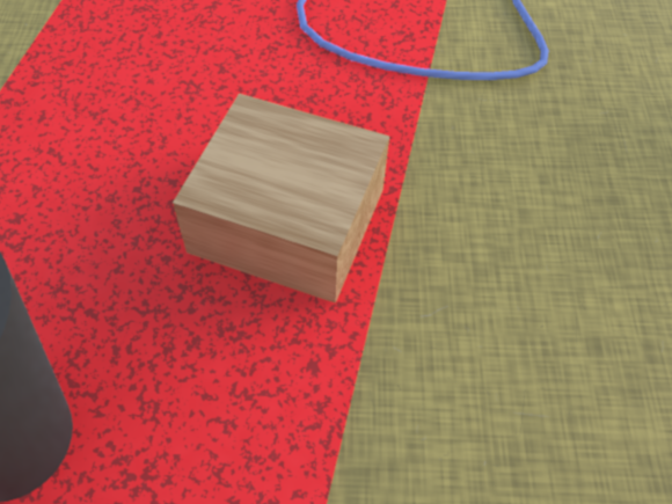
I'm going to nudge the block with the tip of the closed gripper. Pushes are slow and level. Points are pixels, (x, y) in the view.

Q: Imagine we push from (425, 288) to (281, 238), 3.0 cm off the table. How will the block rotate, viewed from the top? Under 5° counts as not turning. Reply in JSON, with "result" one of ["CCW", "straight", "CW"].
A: {"result": "CW"}

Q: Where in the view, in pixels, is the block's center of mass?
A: (285, 195)

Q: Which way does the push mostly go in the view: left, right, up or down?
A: left
